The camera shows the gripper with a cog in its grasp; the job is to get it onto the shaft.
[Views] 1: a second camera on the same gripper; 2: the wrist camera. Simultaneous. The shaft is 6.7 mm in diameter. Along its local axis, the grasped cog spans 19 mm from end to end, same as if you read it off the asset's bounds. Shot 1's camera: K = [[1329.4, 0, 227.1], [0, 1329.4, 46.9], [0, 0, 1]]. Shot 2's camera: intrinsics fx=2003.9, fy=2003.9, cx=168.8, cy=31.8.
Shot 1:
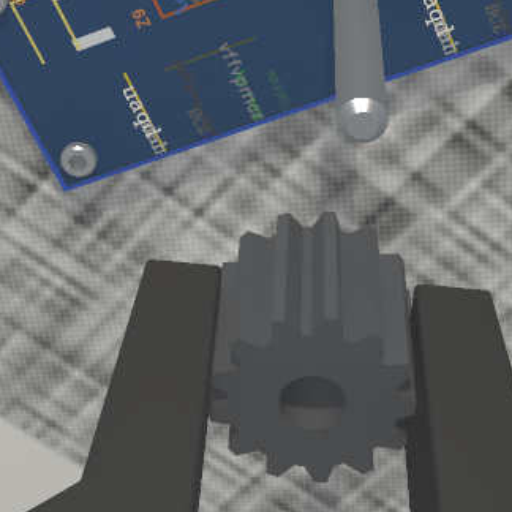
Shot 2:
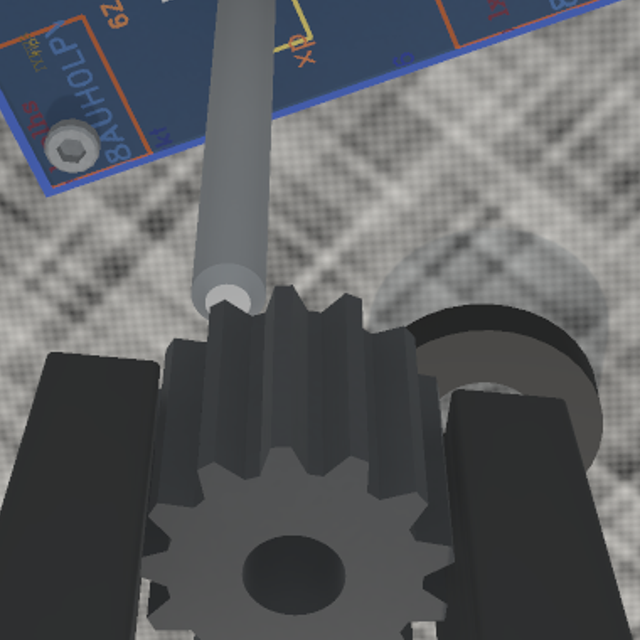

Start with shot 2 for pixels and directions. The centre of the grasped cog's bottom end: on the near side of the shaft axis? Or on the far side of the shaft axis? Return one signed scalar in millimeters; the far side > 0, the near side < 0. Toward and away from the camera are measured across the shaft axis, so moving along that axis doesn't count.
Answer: -7.8
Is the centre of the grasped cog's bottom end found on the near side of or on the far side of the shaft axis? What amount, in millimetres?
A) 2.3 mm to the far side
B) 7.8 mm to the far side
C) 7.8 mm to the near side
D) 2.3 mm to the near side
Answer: C
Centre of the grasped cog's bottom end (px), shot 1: [313, 289]
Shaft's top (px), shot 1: [362, 125]
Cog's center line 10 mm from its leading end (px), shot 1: [313, 346]
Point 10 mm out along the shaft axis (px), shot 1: [364, 167]
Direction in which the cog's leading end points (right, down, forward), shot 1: [0.06, -0.45, 0.89]
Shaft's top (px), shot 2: [227, 303]
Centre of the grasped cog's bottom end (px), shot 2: [295, 404]
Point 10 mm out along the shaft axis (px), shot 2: [223, 370]
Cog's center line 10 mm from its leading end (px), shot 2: [294, 490]
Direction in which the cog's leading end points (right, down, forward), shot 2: [0.06, -0.45, 0.89]
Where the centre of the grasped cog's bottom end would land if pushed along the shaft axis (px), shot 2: [297, 231]
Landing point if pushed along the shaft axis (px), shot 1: [314, 175]
